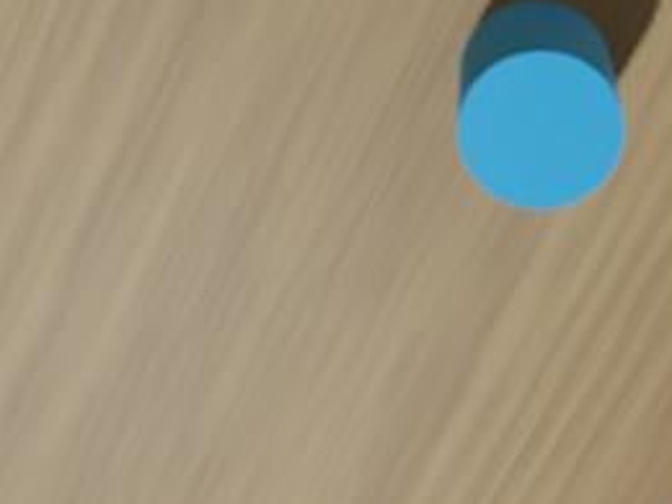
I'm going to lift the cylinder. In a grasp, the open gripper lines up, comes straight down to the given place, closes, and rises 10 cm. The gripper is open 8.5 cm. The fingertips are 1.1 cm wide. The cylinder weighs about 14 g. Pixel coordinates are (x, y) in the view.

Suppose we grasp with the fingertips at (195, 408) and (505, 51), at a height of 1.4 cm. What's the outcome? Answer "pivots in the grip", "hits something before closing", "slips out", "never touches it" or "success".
hits something before closing
